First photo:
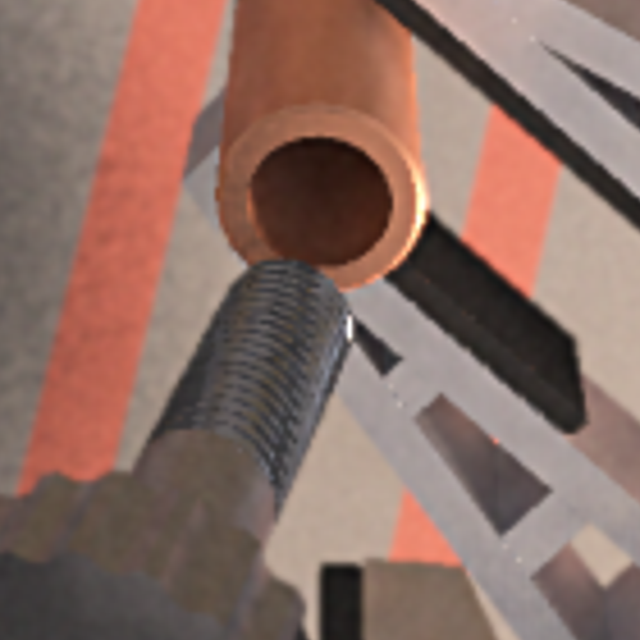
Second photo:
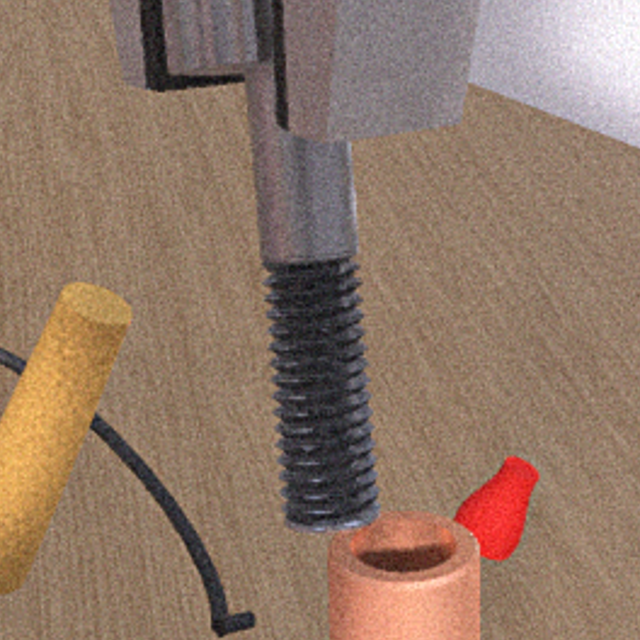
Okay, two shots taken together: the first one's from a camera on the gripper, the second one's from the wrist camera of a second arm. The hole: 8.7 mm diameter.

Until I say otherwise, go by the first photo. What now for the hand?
Swing the held item's rear end 11 deg right and 3 deg farther from the camera, pivoting on its tip. Move the held item 1.6 mm right and 5.8 mm closer to the camera. Then slide it straight in.
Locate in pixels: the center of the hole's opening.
x=319, y=202
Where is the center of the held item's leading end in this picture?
x=289, y=317
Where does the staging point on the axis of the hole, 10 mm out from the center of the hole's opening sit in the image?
x=318, y=285
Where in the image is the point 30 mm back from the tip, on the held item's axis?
x=156, y=595
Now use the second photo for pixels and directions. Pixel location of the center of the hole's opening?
x=403, y=544
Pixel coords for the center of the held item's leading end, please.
x=332, y=519
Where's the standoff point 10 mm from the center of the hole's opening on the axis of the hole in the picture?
x=402, y=431
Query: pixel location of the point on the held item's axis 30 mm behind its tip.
x=300, y=139
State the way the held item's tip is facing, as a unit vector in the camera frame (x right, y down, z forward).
[0.08, 0.99, 0.08]
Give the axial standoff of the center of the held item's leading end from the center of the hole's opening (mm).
3.4 mm
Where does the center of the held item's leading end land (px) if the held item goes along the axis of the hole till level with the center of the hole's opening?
x=333, y=558
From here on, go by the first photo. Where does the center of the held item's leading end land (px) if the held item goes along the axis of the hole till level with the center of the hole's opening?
x=290, y=288
